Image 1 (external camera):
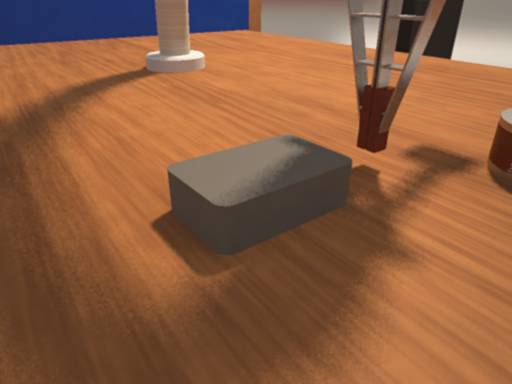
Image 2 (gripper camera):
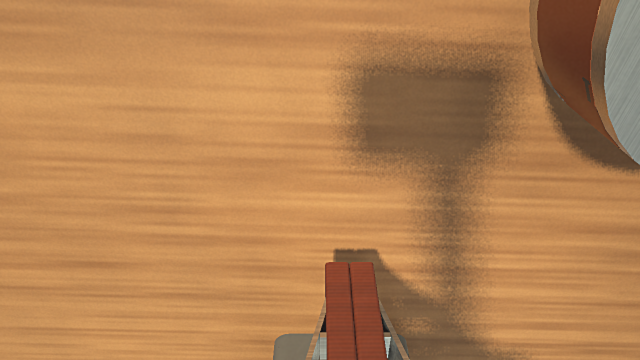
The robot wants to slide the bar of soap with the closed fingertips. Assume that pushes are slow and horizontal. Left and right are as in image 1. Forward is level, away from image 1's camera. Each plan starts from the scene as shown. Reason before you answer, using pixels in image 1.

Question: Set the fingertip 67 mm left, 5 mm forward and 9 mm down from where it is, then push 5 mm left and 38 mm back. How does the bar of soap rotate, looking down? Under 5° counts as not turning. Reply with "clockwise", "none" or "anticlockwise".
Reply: Center of mass: [261, 185]
Path: [273, 157] to [266, 180]
The line of the push goes through the center of mass.
The fingertip meets that side 45° from head-on, so it slides along it, and the force ends up left of the center of mass.
That turns it clockwise.
Answer: clockwise

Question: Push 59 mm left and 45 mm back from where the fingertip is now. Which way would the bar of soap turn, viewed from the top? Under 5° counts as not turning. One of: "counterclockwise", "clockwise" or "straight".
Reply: Center of mass: [261, 185]
Path: [371, 148] to [289, 175]
Looking along the push, its line passes 1 mm left of the center of mass.
That leaves almost no lever to turn it.
Answer: straight
